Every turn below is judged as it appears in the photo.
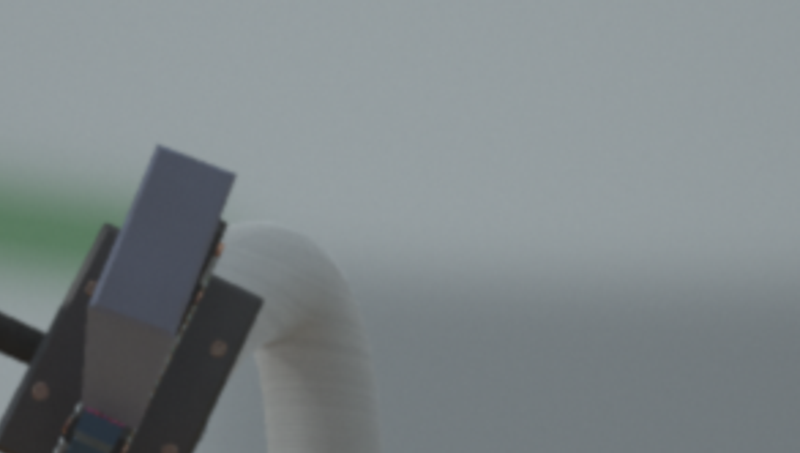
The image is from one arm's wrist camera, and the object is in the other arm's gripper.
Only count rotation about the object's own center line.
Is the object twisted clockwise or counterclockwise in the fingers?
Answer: counterclockwise
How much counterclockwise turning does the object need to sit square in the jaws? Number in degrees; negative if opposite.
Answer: -5
